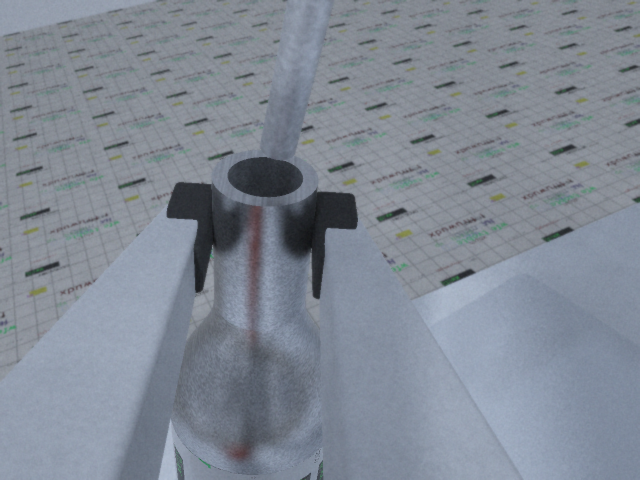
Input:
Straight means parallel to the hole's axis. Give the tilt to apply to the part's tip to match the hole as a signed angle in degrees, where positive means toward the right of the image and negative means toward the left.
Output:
+7°

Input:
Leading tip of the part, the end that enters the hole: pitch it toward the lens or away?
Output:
Toward the lens

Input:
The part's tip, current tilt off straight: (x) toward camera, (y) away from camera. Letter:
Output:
y

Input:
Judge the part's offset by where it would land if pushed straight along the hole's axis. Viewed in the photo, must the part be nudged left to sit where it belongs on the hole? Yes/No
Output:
Yes

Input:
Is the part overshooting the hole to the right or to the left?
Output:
right

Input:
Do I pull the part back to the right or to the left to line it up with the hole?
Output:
left
